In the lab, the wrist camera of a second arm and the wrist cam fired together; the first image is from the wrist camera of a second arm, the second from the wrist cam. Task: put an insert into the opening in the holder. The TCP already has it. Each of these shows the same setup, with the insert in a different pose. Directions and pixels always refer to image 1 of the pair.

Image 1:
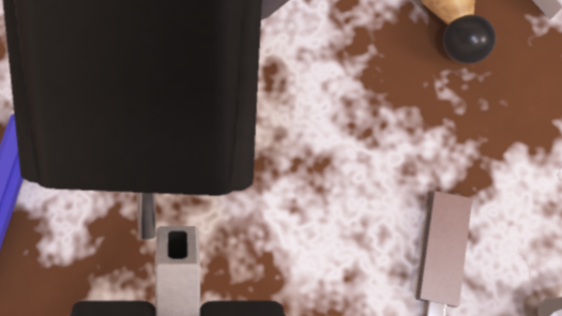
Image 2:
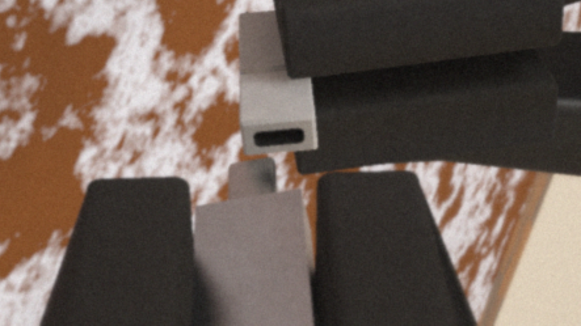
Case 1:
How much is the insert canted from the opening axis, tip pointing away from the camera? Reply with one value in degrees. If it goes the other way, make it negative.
0

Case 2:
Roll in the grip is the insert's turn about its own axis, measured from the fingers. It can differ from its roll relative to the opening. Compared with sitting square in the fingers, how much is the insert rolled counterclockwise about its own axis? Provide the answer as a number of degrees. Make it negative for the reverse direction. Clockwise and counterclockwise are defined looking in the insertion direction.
10

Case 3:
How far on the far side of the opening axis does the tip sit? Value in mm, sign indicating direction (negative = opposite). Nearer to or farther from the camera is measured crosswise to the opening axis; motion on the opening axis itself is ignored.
3.4

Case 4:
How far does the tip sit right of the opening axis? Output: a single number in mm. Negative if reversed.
-3.5

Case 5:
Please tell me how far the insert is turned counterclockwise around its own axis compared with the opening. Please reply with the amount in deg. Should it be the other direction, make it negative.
6
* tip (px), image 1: (146, 227)
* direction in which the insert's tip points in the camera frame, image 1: [0.00, 0.91, 0.42]

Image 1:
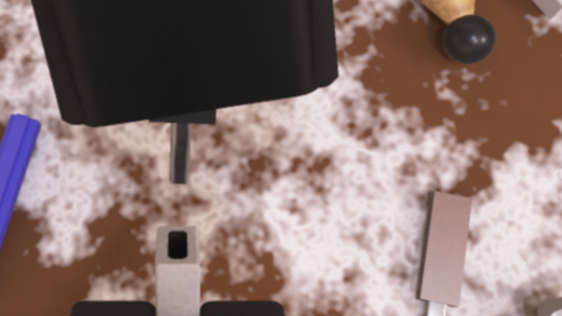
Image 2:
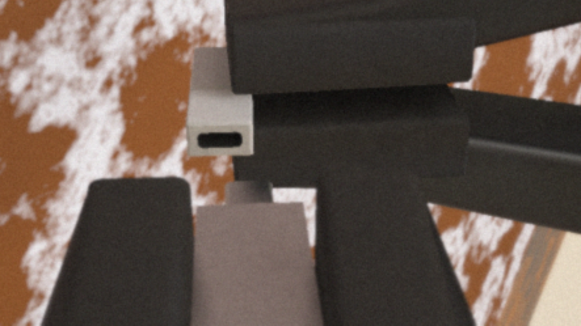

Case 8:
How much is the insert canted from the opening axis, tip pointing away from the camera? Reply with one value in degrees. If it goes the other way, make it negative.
1

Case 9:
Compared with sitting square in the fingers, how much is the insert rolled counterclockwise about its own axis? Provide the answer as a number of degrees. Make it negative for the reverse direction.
0

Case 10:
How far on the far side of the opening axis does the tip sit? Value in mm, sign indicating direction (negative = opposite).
-3.5

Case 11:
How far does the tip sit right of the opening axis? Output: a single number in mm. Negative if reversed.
0.1

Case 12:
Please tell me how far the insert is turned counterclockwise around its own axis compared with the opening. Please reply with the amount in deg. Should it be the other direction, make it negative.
0
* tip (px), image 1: (178, 171)
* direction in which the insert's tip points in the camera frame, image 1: [-0.04, 0.90, 0.44]
